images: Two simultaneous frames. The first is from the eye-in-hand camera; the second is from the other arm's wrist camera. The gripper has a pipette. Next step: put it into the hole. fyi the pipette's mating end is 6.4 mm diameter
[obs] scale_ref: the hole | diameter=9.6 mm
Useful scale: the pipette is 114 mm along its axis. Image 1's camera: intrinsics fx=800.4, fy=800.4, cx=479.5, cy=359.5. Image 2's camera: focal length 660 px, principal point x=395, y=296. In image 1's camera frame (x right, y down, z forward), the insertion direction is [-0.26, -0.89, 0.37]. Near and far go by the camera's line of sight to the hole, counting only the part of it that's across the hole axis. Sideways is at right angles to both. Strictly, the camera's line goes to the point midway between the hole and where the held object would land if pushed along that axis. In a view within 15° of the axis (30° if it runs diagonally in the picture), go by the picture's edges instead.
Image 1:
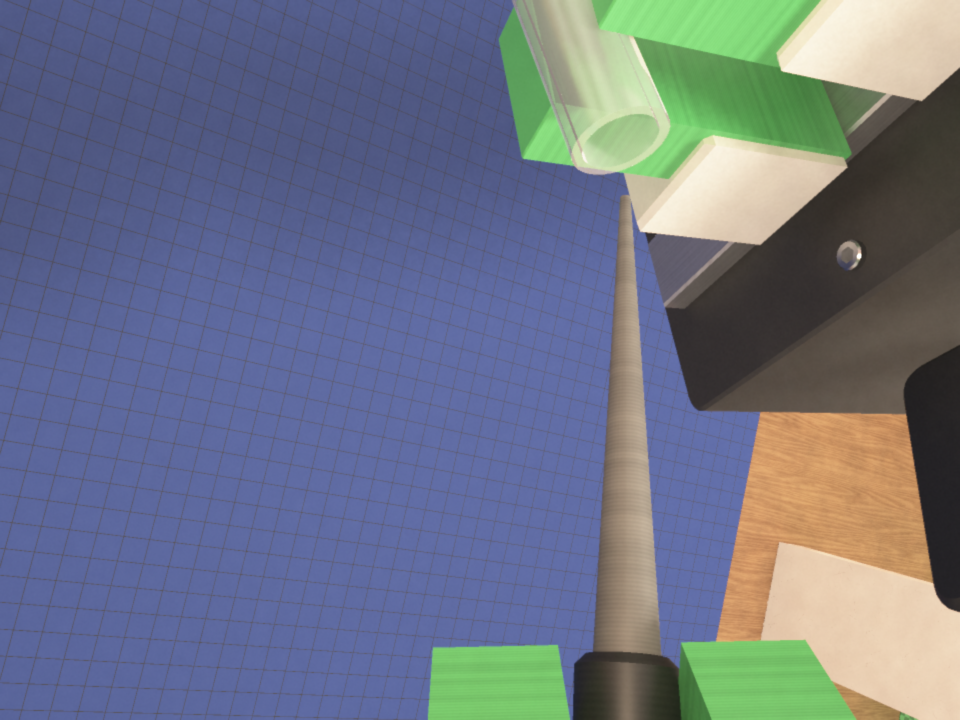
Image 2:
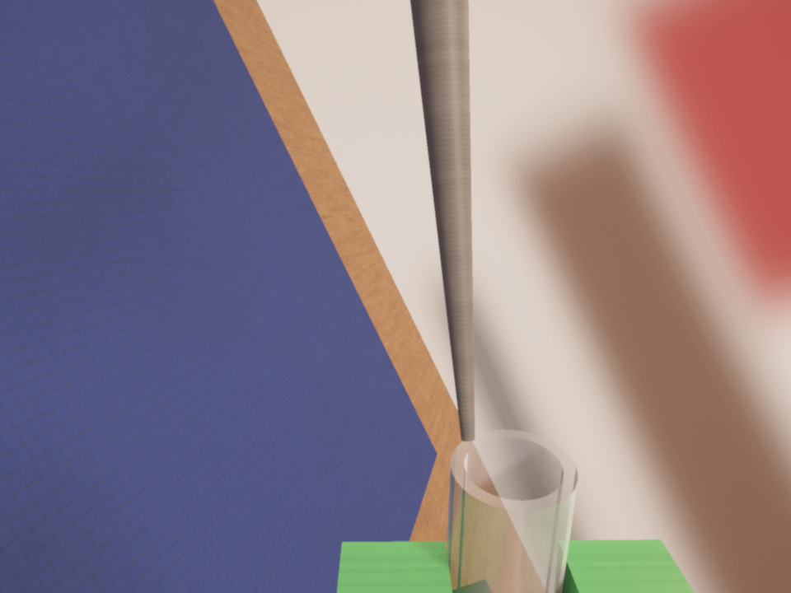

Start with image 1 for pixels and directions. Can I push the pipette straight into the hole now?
Not yet. Swing the pipette's tail end 17 deg right and 10 deg farther from the camera, pivoting on its tip. Shift the pipette 0.0020 m right and 0.0048 m closer to the camera. Then guide it straight in.
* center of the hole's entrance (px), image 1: x=620, y=141
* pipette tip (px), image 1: x=625, y=197
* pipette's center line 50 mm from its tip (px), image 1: x=626, y=619
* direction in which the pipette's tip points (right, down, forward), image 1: [0.07, -0.90, 0.43]
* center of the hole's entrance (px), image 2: x=513, y=466
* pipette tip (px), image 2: x=468, y=439
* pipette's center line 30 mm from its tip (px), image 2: x=446, y=108
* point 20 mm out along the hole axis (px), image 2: x=530, y=277
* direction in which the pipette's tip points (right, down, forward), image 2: [0.07, 0.99, 0.09]
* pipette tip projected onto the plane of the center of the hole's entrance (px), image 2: x=465, y=478
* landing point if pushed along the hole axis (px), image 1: x=613, y=168
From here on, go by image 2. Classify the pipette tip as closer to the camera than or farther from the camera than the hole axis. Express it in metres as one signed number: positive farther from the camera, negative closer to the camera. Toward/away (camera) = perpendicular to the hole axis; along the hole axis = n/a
-0.0026
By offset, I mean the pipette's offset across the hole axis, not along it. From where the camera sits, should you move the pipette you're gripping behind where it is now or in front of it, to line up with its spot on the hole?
Behind
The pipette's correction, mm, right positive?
4.4 mm
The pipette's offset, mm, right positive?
-4.4 mm
